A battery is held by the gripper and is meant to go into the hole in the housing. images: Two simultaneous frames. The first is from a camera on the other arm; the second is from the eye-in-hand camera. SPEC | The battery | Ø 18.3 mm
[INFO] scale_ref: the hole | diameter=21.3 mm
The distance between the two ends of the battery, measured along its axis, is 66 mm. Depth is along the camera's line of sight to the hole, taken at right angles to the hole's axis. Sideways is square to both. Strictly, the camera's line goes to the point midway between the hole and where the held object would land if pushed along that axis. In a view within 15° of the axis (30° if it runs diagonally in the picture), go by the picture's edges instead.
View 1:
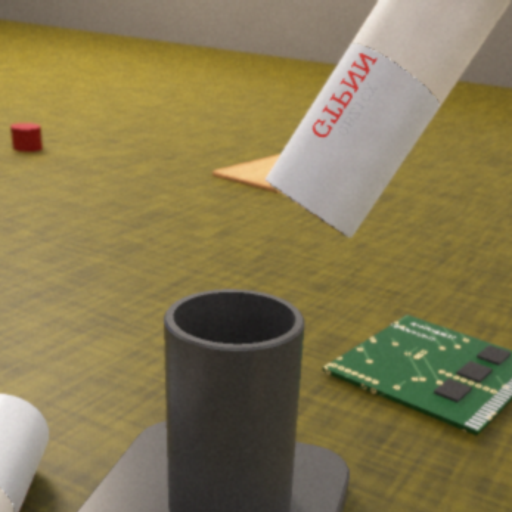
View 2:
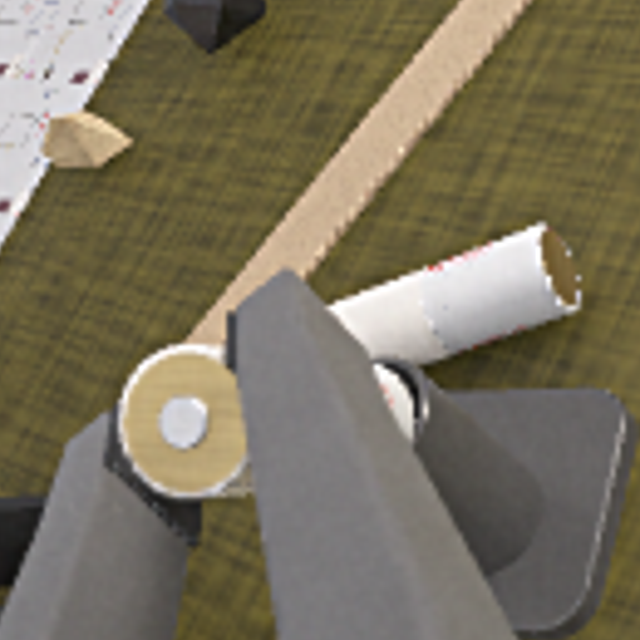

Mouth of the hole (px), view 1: [234, 316]
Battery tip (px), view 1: [307, 210]
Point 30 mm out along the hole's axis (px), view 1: [239, 141]
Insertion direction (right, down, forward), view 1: [-0.07, 0.88, 0.47]
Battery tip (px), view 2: [359, 420]
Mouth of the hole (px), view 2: [365, 419]
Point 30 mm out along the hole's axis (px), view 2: [260, 332]
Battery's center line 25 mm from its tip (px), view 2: [303, 420]
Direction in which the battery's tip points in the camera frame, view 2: [0.36, 0.01, 0.93]
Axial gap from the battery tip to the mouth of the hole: 16.6 mm
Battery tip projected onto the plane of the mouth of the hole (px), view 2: [415, 466]
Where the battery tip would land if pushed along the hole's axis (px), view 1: [301, 296]
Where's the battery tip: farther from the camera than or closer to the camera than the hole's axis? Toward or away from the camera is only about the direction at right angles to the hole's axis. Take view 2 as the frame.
Closer
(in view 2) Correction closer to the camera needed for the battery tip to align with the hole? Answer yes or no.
No
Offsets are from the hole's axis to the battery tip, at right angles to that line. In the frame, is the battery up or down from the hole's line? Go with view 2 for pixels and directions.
It's down from the line in the frame.
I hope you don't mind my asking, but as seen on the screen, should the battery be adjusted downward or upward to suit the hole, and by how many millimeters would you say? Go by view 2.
Upward, 0.8 mm
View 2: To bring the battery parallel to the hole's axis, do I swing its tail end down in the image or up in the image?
Up
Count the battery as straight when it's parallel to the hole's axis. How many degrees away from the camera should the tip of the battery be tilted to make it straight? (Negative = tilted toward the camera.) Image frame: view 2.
-31°
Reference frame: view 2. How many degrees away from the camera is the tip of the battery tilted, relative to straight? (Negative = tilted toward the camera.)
31°
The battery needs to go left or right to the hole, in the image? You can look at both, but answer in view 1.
Left
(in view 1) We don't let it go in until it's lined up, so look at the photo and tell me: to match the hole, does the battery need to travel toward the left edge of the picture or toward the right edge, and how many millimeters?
Toward the left edge, 11.8 mm
